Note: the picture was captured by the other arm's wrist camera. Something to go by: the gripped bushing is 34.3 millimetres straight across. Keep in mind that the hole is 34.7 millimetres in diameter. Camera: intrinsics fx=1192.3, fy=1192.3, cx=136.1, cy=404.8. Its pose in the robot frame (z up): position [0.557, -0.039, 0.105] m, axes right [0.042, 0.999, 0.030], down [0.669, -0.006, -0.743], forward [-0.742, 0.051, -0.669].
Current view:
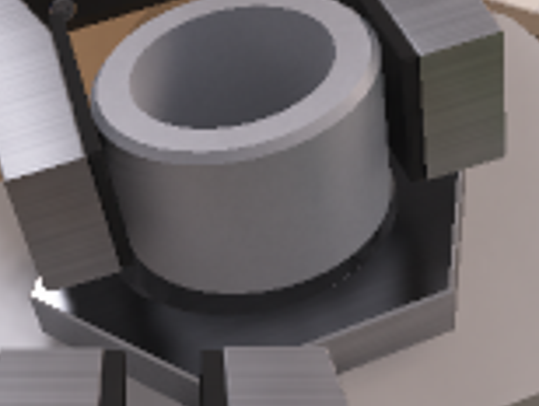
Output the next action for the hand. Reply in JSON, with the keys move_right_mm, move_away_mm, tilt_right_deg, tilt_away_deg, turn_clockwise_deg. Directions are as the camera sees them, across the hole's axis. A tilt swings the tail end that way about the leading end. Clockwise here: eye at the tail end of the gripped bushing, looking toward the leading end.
{"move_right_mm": -1.2, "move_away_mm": 2.0, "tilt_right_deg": 0, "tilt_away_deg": 2, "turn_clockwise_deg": 0}

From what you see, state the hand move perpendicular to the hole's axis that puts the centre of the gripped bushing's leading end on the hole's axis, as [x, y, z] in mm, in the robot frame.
[-2.0, -1.1, -0.2]

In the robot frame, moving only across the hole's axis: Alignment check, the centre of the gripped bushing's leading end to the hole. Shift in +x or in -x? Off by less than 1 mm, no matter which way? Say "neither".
-x

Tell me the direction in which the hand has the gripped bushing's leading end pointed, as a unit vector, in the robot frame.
[-0.10, 0.25, -0.96]

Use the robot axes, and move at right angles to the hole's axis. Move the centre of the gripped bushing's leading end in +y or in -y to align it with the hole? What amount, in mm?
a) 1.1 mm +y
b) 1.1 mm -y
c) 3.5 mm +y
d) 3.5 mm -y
b

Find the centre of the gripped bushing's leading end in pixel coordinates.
(255, 200)

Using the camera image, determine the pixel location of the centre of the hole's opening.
(248, 213)

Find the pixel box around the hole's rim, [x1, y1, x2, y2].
[122, 135, 381, 302]

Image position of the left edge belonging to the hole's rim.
(121, 240)

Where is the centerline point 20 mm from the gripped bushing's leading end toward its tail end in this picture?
(231, 67)

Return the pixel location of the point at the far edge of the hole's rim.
(234, 140)

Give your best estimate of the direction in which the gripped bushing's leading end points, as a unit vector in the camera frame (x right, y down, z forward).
[0.21, 0.65, 0.73]

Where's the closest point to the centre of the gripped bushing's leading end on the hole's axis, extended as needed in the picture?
(244, 193)

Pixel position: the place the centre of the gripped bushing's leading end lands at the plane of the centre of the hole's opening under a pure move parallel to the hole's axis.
(259, 220)
